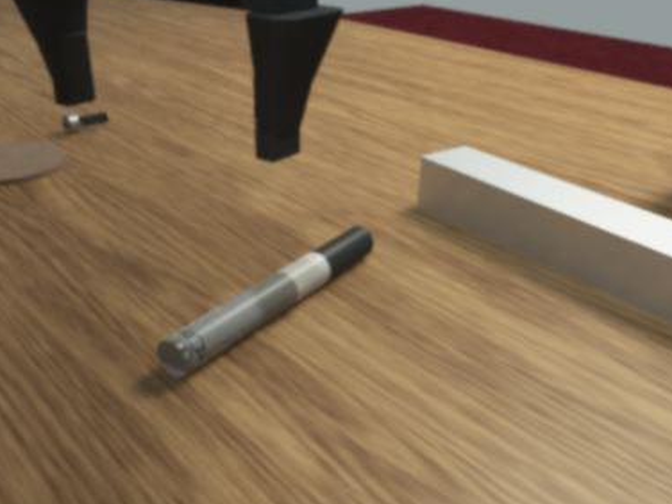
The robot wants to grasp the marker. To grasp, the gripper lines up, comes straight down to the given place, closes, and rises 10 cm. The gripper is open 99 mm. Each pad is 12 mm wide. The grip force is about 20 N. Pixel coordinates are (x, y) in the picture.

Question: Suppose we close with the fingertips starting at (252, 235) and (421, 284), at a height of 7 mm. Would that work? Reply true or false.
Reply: true
